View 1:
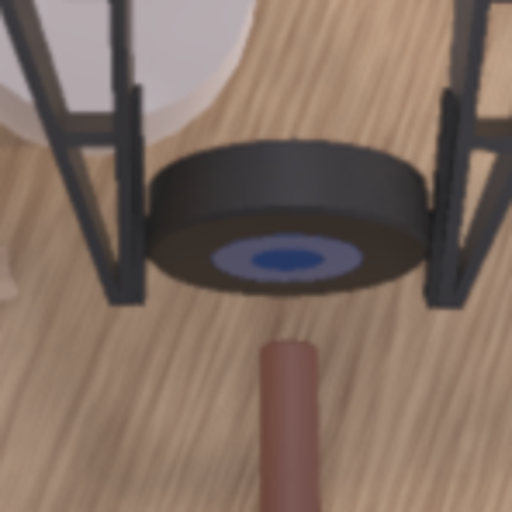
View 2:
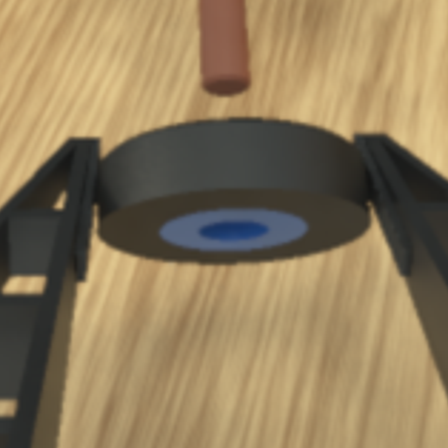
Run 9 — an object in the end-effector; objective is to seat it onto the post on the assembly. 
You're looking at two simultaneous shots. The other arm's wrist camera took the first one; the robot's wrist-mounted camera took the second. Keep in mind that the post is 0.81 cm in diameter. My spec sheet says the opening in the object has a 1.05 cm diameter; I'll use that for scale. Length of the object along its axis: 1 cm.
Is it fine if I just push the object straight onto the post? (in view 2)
Yes. It's lined up and straight, so slide it straight on.
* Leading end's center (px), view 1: (287, 260)
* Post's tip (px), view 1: (288, 345)
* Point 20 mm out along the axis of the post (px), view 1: (287, 208)
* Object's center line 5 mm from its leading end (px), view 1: (286, 226)
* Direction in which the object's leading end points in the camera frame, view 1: [0.00, 0.95, -0.32]
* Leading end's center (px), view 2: (230, 164)
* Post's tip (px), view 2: (226, 88)
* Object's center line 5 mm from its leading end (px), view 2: (231, 197)
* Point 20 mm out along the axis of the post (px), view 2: (232, 215)
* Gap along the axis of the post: 12.4 mm
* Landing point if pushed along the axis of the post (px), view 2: (226, 88)
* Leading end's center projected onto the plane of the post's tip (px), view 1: (288, 346)
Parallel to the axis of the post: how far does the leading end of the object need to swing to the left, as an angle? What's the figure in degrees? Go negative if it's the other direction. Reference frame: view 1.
0
